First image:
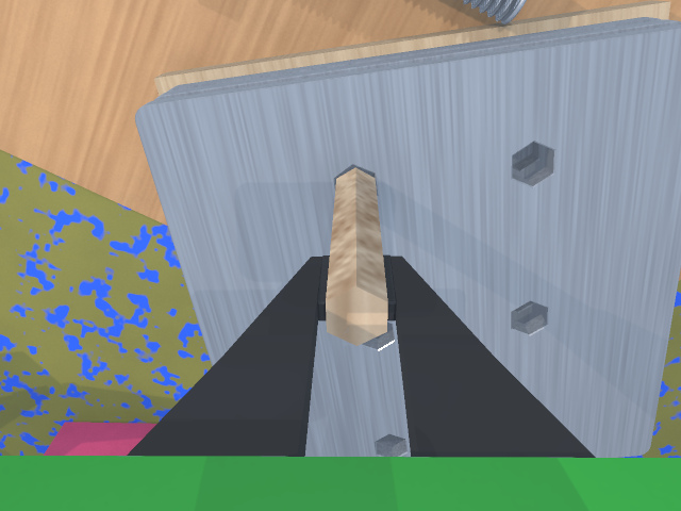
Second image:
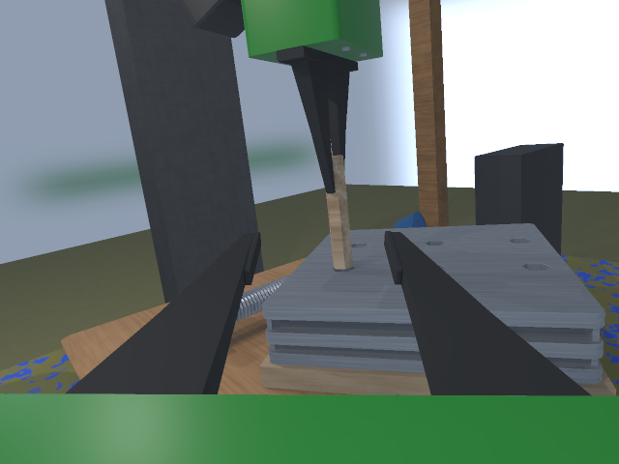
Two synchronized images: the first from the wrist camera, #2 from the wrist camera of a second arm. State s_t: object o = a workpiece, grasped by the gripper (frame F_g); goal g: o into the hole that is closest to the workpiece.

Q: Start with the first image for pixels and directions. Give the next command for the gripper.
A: Turn the workpiece 6.9° counterclockwise, as seen from its tail end. Then guide it straight in.
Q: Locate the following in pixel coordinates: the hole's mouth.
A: x=355, y=187
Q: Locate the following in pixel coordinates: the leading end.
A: x=355, y=188
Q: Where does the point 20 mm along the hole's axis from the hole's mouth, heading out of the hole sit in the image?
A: x=356, y=209
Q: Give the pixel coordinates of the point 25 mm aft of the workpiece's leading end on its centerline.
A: x=356, y=218
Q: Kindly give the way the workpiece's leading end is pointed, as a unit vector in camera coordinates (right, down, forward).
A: [0.02, -0.46, 0.89]
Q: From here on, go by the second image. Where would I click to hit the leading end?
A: x=343, y=266
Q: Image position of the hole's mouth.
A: x=343, y=268
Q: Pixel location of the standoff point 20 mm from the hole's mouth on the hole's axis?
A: x=340, y=241
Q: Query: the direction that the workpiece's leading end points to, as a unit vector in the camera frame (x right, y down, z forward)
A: [0.11, 0.97, 0.23]
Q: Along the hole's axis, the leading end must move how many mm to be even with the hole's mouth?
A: 1.6 mm
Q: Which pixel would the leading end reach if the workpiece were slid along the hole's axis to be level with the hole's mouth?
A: x=343, y=268
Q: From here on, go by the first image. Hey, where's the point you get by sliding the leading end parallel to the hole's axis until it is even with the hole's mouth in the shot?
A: x=355, y=187
